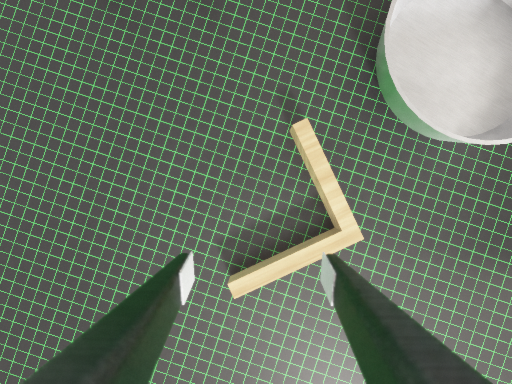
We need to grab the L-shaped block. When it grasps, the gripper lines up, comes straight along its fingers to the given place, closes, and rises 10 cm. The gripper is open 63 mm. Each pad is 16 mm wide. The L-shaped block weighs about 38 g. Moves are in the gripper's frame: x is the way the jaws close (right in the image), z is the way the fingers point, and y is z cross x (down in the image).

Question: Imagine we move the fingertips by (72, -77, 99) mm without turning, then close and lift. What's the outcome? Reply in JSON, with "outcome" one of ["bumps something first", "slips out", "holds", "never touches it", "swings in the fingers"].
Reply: {"outcome": "never touches it"}
